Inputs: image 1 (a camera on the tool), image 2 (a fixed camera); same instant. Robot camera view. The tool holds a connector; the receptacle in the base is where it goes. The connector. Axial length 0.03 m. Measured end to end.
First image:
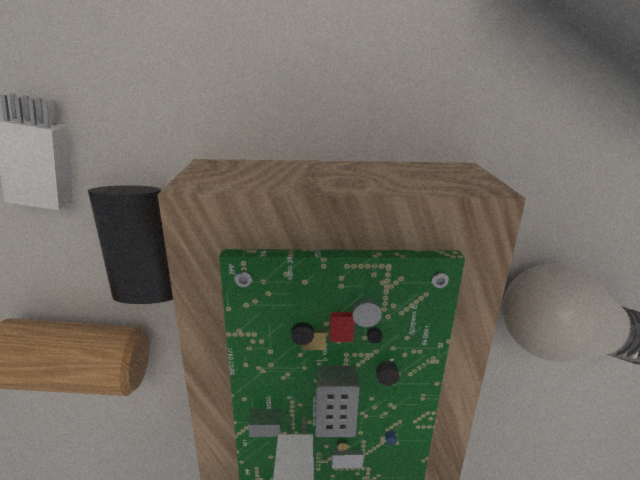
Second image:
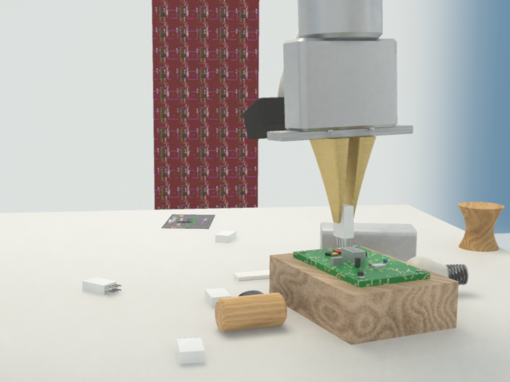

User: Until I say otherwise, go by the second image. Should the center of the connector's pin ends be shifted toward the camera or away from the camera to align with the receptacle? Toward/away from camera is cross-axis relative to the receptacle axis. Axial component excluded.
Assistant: away
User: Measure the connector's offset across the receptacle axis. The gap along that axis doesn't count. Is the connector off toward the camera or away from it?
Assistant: toward
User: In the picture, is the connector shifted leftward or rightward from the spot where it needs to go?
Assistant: It's shifted leftward.
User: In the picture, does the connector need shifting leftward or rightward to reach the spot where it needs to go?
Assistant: It needs shifting rightward.
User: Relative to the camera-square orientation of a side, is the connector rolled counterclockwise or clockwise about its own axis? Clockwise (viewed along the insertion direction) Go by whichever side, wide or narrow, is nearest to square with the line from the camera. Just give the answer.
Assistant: counterclockwise
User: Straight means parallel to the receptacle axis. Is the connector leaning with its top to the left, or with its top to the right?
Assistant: Top to the left
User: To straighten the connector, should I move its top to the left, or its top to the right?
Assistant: Top to the right
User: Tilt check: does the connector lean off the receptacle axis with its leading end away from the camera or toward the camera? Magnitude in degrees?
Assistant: toward, 1°
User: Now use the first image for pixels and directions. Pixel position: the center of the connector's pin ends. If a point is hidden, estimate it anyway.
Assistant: [297, 434]
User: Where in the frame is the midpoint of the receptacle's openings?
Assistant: [336, 412]
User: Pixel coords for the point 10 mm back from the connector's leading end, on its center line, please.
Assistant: [295, 469]
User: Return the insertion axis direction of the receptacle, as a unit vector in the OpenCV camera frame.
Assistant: [-0.02, -0.42, 0.91]
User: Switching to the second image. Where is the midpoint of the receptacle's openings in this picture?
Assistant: [353, 249]
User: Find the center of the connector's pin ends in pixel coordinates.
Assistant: [343, 246]
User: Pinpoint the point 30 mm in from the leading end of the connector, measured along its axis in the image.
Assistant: [343, 205]
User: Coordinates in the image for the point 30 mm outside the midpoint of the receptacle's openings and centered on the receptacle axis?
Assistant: [354, 209]
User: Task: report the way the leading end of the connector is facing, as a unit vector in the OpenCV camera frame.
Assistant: [0.03, 0.99, 0.13]
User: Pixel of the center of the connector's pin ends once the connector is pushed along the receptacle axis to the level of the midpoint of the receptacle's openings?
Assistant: [343, 251]
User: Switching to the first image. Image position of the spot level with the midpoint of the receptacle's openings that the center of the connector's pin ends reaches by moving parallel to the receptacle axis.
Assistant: [298, 420]
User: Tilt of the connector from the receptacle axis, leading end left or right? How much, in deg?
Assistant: right, 1°
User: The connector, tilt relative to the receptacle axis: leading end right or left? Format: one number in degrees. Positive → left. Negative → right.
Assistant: -1
